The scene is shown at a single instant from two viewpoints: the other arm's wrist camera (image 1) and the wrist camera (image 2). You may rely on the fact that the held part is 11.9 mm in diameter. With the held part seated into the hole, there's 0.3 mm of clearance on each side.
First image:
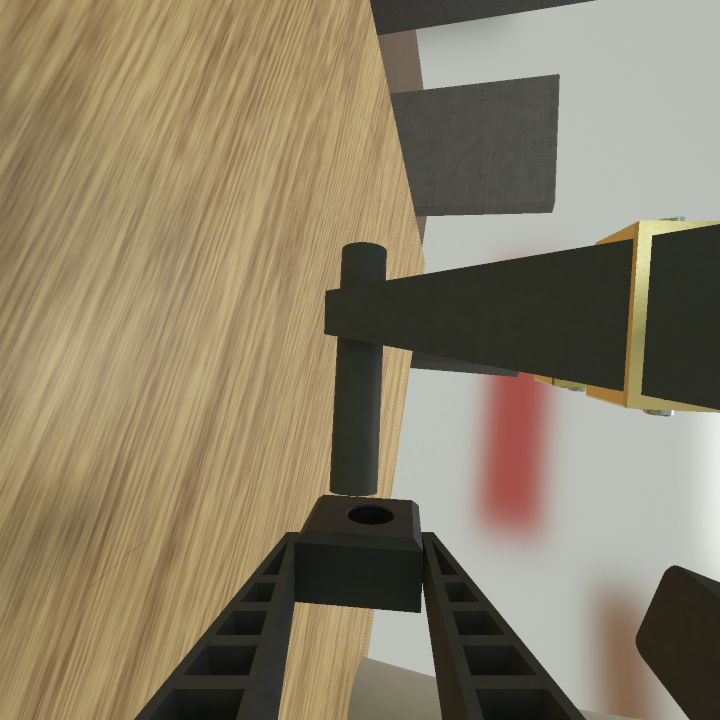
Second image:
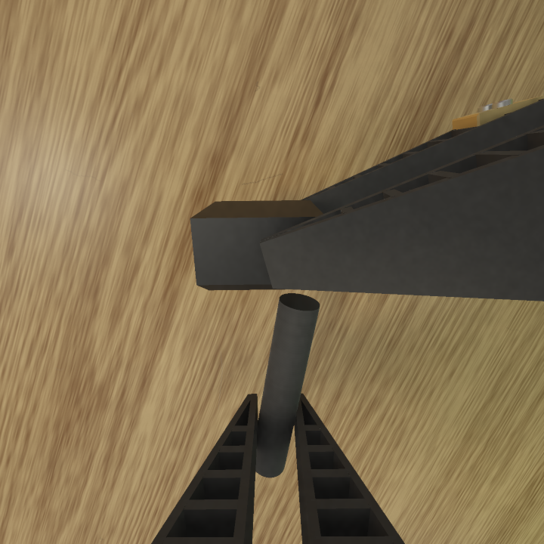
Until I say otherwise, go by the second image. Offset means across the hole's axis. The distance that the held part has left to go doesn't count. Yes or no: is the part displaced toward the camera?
No
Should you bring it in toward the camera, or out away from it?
In toward the camera
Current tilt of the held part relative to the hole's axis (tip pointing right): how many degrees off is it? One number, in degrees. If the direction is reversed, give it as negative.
9.3
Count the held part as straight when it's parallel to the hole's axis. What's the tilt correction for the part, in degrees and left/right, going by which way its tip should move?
9.3° left
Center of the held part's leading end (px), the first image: [353, 491]
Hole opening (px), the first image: [370, 513]
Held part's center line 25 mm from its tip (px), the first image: [357, 390]
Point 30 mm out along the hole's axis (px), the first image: [373, 404]
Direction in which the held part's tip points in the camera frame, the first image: [-0.05, 0.99, -0.11]
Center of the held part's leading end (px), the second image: [299, 301]
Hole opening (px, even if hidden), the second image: [261, 273]
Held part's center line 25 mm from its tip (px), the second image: [285, 373]
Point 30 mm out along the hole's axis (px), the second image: [263, 368]
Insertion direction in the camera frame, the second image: [-0.01, -0.95, -0.32]
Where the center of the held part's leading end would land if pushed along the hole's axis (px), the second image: [300, 268]
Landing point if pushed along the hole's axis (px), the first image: [352, 530]
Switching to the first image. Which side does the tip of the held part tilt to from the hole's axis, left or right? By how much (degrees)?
1.0 deg left
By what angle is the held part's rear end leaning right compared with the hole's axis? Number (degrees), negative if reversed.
1.0
